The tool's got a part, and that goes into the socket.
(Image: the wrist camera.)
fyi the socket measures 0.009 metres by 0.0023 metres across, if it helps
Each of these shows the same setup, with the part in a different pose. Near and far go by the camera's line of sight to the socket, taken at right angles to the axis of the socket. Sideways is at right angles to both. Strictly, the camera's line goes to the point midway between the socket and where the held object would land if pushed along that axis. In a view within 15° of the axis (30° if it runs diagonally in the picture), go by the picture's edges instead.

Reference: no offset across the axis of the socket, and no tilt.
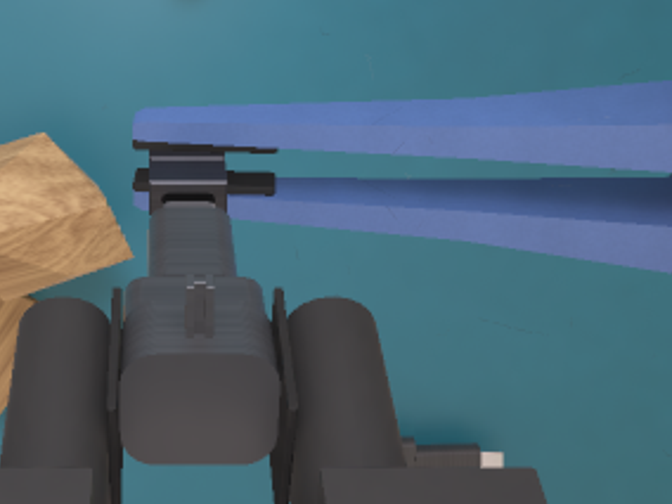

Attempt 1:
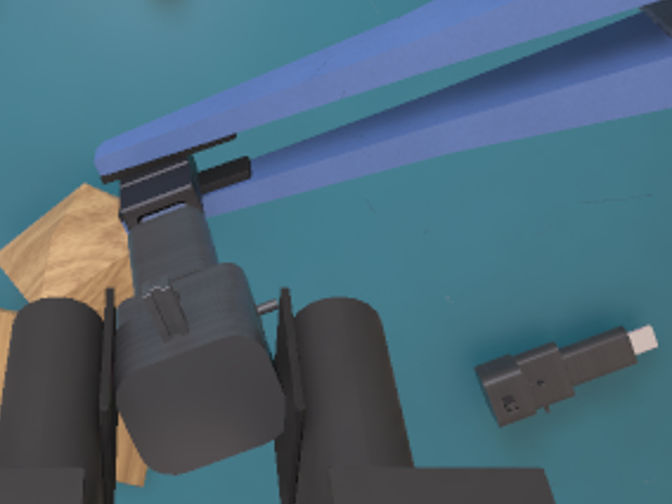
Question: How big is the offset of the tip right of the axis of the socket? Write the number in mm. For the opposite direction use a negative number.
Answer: 0.4
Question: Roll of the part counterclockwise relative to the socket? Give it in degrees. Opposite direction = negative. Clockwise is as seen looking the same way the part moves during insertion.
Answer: -1
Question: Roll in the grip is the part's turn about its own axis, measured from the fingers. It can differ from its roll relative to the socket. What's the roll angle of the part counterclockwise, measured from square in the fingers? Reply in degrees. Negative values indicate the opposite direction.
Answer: 21
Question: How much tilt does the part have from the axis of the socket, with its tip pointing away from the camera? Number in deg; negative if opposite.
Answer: 1
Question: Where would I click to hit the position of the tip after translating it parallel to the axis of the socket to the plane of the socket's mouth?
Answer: (163, 204)
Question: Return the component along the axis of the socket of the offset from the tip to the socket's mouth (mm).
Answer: 4.2 mm

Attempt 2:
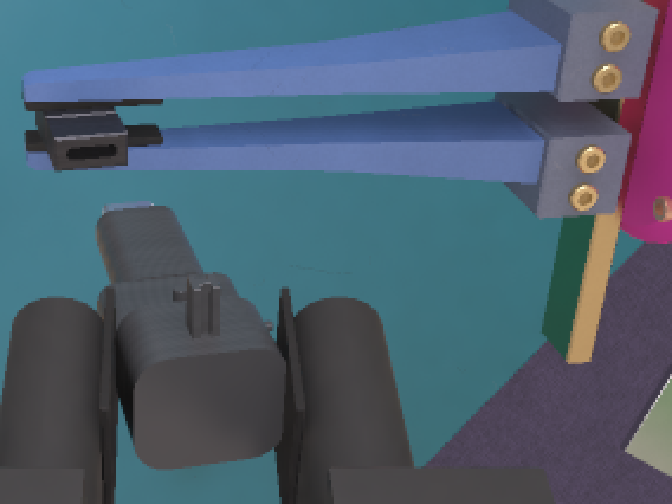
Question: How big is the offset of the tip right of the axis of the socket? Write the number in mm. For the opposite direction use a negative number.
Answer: 1.1
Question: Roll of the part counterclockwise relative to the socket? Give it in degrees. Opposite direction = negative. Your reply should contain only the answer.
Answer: 1
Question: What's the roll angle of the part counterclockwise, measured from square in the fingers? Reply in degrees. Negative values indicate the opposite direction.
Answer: 0
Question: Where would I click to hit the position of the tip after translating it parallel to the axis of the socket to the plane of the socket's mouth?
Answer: (106, 167)
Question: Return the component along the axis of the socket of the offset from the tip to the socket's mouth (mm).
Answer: 16.3 mm

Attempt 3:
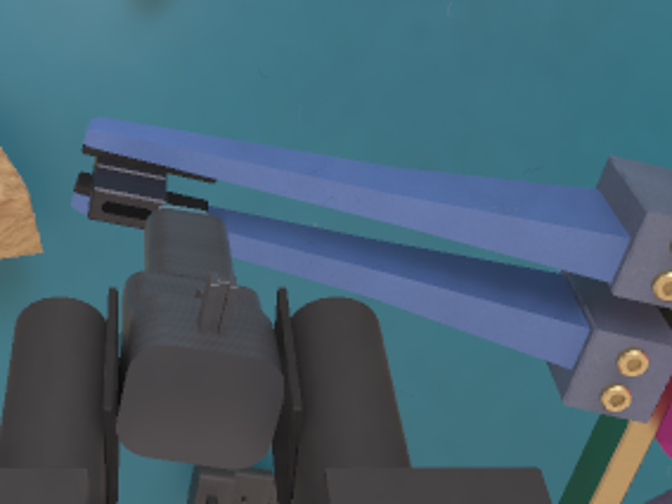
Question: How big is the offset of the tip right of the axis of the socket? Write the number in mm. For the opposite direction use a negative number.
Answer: 9.7
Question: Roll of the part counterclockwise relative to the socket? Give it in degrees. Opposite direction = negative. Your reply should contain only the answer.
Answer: 2
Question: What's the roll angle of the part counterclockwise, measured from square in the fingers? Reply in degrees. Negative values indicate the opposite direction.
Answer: -11
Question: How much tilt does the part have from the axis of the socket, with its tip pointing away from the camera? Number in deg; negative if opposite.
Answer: 1
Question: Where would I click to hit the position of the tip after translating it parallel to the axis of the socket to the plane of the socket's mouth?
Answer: (182, 183)
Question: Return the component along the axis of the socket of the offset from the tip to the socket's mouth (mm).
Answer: 11.5 mm

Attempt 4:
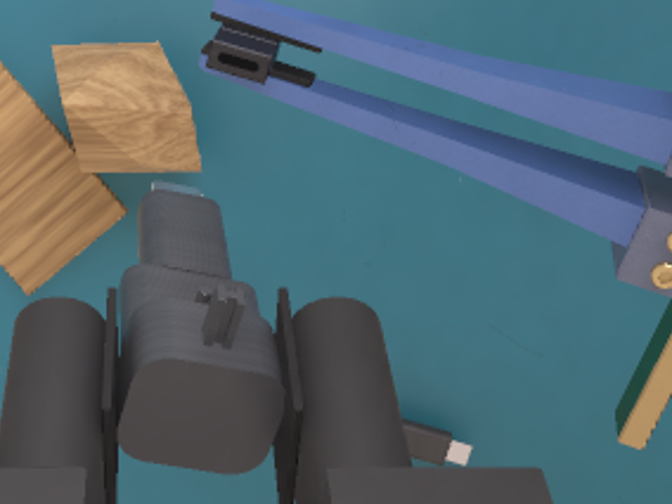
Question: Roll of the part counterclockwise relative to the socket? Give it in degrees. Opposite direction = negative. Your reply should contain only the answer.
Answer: -1
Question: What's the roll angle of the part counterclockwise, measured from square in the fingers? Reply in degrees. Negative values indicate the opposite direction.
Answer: -14
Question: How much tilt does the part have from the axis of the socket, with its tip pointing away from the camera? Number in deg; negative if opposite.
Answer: 0
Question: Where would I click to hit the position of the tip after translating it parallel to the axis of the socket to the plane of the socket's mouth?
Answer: (235, 77)
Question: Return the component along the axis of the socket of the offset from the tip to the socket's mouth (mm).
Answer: 62.6 mm

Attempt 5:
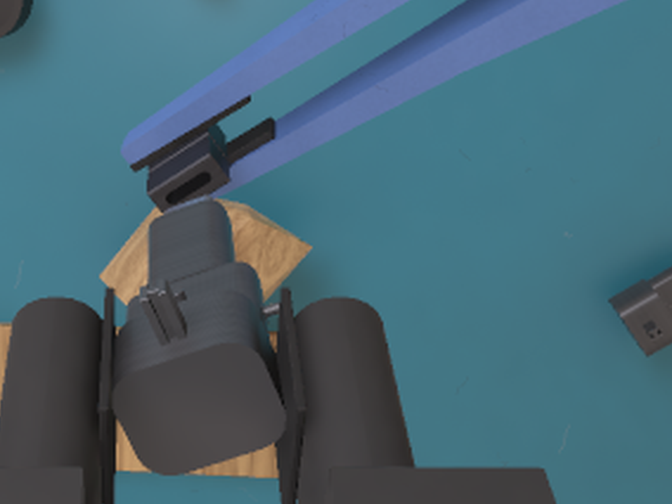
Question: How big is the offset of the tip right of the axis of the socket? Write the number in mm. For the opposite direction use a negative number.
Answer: 0.0
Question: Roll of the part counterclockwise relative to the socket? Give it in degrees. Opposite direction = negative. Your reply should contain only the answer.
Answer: -13
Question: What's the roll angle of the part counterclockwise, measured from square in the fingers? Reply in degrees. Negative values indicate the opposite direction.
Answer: 22
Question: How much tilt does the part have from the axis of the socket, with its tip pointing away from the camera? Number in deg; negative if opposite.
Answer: -2
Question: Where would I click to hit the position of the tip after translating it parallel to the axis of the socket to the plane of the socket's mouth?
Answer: (188, 188)
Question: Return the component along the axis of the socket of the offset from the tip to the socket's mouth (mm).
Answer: 7.6 mm

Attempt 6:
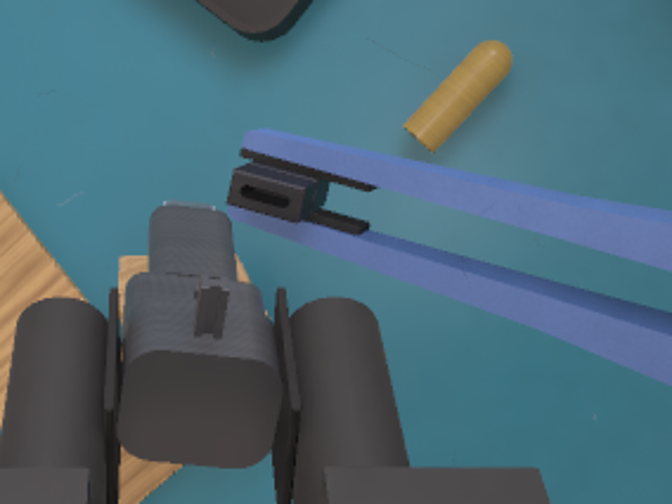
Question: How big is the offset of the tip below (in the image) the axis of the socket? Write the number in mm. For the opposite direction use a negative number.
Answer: -4.2
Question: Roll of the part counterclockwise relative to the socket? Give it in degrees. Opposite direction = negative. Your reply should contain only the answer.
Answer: 2
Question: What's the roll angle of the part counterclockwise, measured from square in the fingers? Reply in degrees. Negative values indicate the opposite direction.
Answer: -7
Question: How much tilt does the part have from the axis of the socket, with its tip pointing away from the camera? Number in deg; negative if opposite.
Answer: 9
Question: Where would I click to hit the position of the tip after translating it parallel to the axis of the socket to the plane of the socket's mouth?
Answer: (211, 195)
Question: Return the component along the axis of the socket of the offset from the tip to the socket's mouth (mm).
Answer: 12.4 mm

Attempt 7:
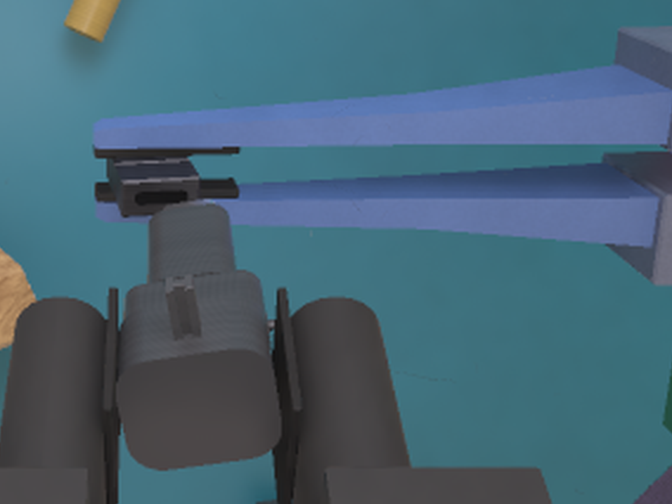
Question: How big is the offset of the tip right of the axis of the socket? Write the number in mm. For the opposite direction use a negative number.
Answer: 3.3
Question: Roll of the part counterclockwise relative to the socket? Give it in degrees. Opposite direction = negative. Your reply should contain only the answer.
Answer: 10
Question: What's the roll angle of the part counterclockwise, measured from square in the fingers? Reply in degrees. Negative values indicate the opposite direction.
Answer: 10
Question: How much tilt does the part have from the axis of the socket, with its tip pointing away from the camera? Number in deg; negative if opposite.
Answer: -2
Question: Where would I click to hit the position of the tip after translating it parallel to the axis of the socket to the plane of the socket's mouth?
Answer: (187, 204)
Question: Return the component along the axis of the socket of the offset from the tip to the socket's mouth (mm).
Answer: 0.9 mm
